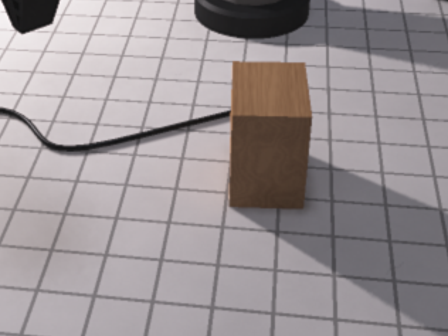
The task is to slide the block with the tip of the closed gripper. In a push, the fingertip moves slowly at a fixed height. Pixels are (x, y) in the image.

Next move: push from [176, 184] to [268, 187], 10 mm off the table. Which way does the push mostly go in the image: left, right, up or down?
right

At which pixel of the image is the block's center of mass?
[267, 134]

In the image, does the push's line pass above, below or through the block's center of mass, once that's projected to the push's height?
Below it

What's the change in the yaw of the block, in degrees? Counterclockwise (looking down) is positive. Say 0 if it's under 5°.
41
